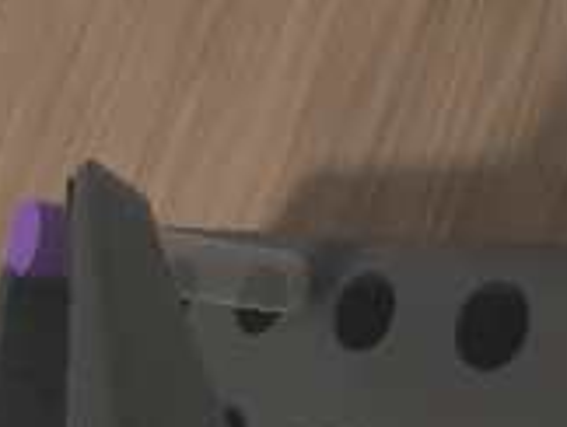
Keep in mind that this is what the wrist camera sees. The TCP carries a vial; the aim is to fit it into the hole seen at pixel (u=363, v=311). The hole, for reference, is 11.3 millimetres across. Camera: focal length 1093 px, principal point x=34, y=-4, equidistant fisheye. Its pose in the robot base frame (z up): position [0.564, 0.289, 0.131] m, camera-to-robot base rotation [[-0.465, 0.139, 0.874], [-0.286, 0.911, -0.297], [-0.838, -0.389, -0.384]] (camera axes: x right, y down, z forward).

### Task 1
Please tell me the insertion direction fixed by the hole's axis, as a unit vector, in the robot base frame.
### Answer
[0.00, 0.00, -1.00]
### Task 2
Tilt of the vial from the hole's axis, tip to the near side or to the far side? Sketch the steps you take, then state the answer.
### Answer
If it were straight, the vial would be seen about 49° from end-on
It's seen about 55° from end-on
Its tail end leans 55 - 49 = 6° to the far side, so its tip points to the near side
So: near side
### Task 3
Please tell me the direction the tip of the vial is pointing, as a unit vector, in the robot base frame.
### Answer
[-0.11, -0.13, -0.99]
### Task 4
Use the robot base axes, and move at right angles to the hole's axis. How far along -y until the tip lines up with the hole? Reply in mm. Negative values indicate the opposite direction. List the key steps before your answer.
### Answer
Move toward the bottom of the picture ≈ 0.6 mm, along [0.14, 0.99, 0.00]
Move to the far side ≈ -12.7 mm, along [0.99, -0.14, 0.00]
y: 0.6 × 0.99 + -12.7 × -0.14 = 2.4 mm
So: -2.4
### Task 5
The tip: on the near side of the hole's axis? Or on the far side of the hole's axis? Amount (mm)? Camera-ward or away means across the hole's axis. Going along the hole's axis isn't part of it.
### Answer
12.7 mm to the far side
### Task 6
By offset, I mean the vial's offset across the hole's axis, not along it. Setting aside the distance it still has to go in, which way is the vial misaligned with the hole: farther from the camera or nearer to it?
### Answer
Farther
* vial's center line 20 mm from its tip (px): x=173, y=264
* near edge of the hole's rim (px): x=392, y=321
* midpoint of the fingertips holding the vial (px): x=72, y=235
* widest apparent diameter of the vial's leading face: 53 px
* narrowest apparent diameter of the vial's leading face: 30 px
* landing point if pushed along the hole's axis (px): x=307, y=288
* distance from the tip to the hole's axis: 12.7 mm
